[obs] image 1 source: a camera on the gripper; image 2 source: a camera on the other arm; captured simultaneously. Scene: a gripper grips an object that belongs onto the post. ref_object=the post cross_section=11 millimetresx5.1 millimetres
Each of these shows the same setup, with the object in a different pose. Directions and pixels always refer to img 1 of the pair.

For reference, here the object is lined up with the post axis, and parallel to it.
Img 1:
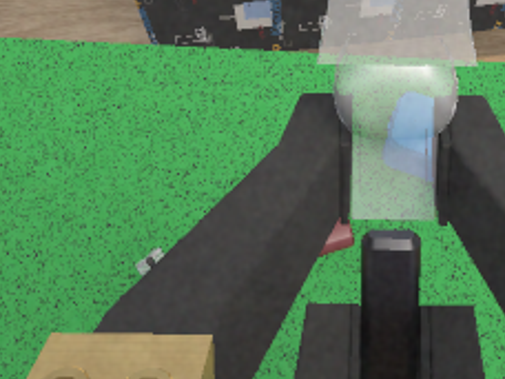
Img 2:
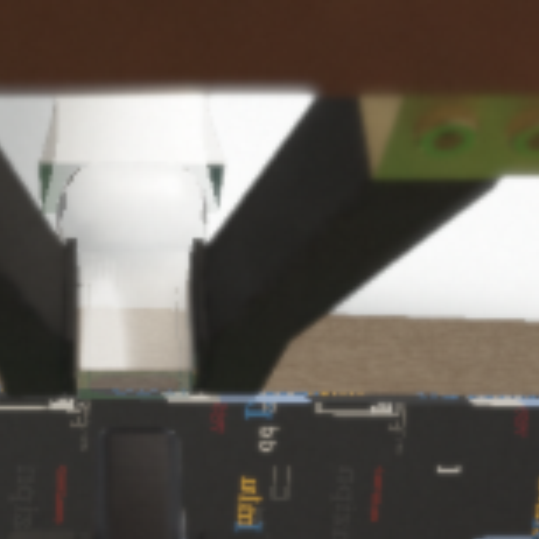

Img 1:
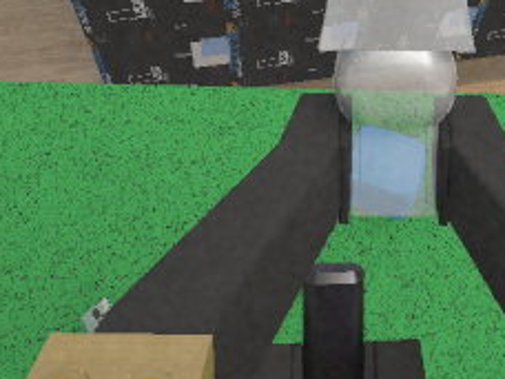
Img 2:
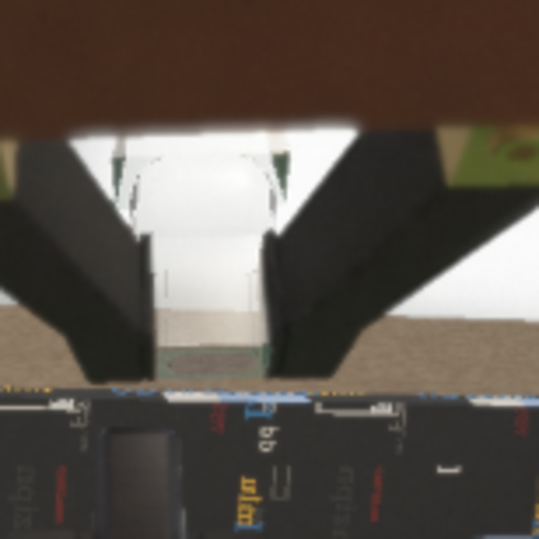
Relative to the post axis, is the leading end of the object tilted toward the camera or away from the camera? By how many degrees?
toward, 3°
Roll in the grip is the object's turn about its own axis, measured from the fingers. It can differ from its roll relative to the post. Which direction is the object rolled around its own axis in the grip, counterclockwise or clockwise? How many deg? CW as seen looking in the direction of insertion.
0°
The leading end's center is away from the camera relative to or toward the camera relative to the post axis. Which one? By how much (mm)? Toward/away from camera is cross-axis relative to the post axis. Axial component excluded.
away, 3 mm
